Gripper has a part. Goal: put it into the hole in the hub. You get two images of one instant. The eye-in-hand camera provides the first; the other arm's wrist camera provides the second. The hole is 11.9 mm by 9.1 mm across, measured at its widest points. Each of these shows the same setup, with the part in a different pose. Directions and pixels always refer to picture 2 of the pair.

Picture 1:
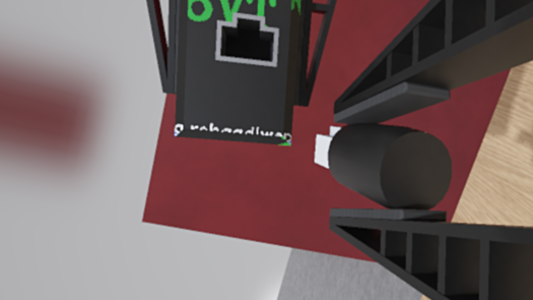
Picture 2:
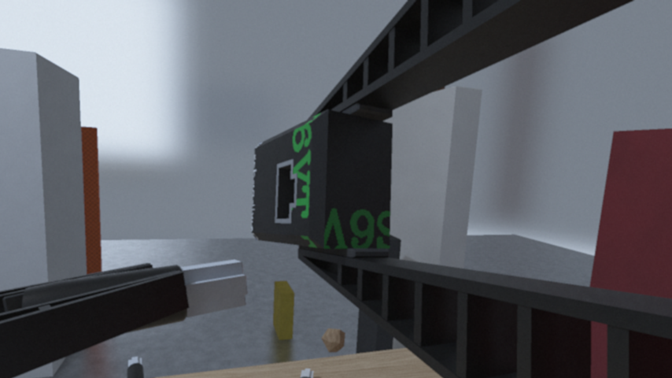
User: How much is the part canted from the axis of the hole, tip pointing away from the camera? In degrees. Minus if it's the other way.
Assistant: -0.7

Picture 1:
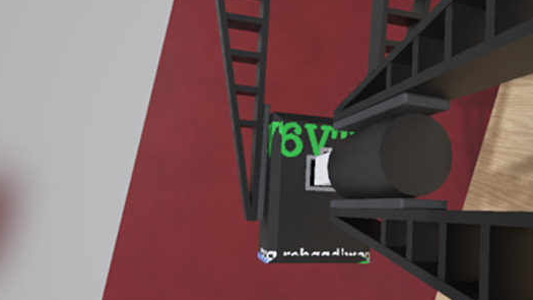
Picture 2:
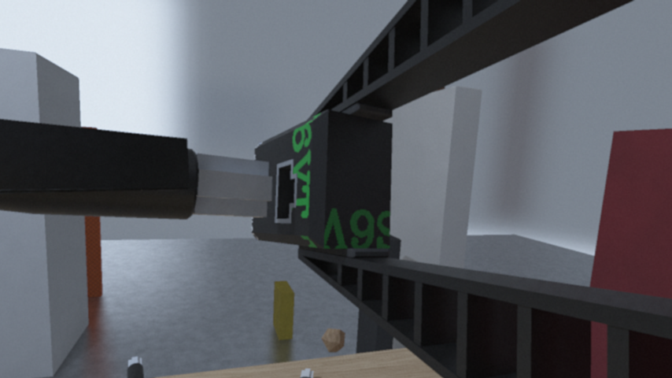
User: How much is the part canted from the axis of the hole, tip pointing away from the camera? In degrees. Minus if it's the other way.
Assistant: 0.0

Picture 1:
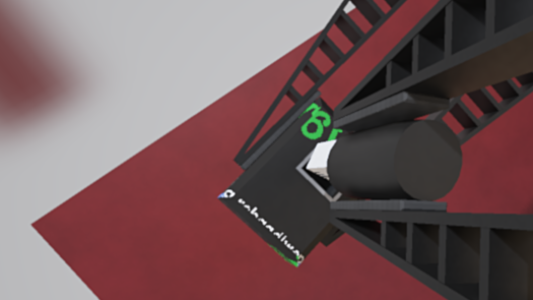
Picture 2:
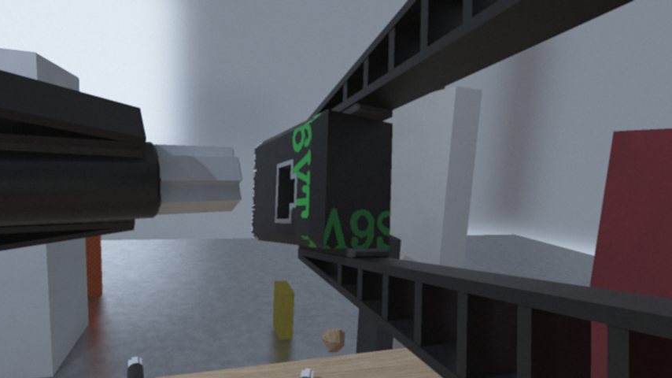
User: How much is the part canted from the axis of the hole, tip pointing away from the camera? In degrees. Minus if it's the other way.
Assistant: 1.8

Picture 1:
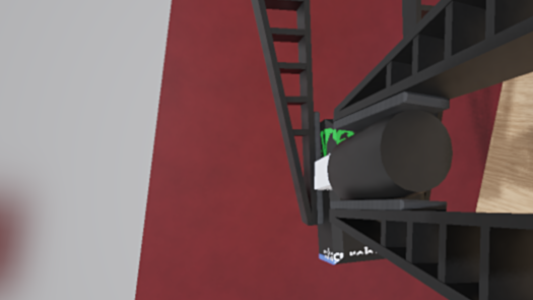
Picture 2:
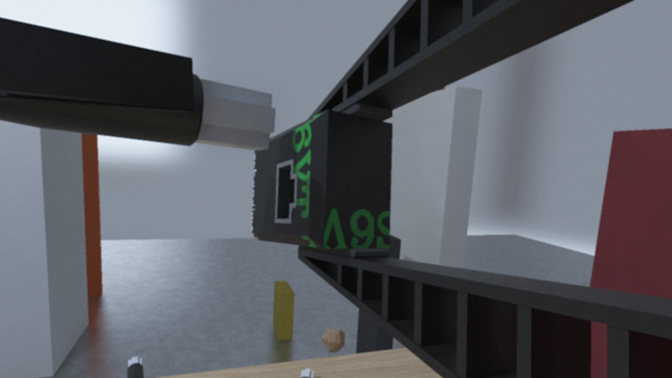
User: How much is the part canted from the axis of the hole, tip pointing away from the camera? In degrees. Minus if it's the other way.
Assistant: 2.3
